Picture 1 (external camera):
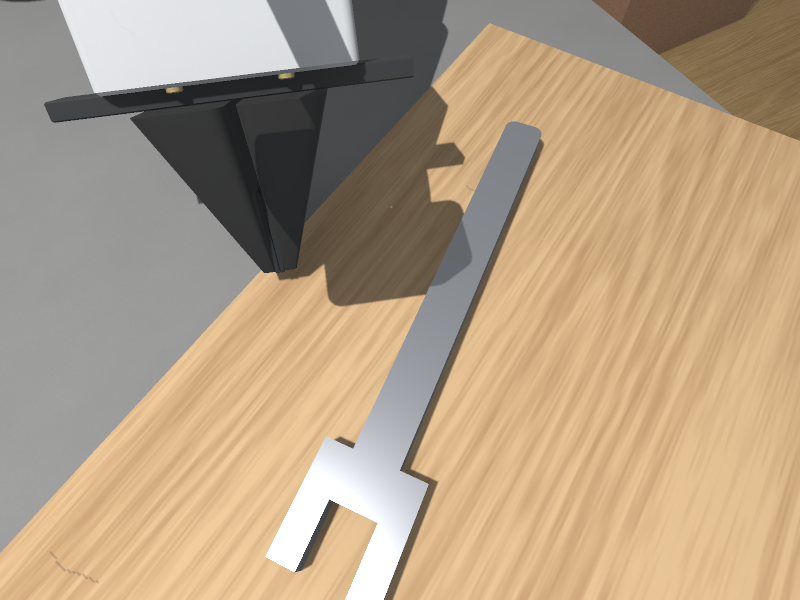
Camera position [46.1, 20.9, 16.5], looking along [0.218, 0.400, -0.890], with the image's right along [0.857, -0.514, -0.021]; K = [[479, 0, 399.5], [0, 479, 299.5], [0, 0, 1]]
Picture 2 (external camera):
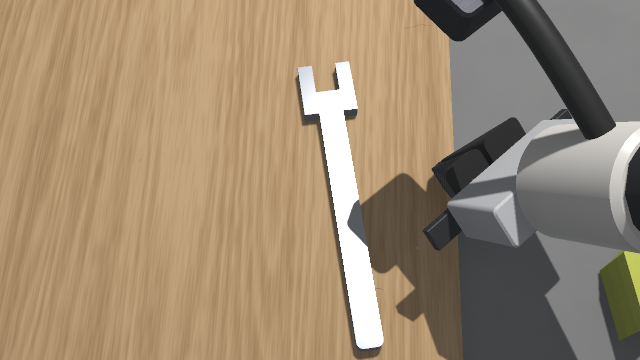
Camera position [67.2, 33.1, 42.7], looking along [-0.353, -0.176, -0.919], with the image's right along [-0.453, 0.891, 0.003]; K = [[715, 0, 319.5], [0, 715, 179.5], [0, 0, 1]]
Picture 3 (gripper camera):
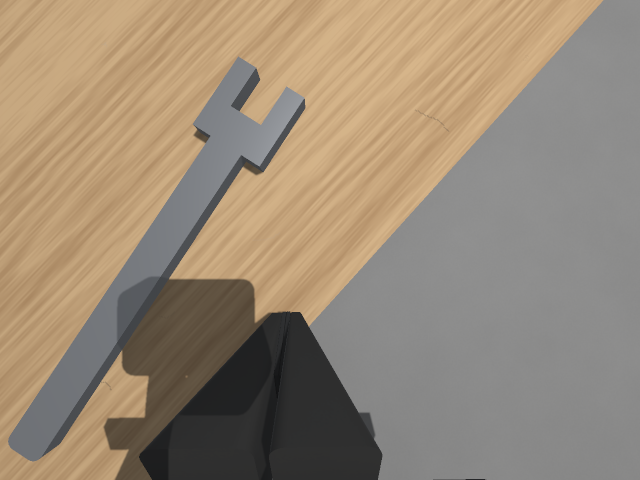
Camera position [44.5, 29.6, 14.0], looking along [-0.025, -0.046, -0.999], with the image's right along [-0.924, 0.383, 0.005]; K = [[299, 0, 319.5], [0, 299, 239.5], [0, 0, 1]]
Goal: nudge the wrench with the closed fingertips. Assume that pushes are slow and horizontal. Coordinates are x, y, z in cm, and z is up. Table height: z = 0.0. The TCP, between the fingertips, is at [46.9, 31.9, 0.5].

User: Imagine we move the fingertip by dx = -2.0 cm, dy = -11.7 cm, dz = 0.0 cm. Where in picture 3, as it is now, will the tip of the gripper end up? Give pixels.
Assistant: [231, 71]

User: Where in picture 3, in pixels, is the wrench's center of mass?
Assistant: [167, 242]

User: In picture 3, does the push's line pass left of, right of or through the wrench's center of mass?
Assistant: Right of it

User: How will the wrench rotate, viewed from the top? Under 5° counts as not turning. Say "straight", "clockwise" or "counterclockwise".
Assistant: counterclockwise
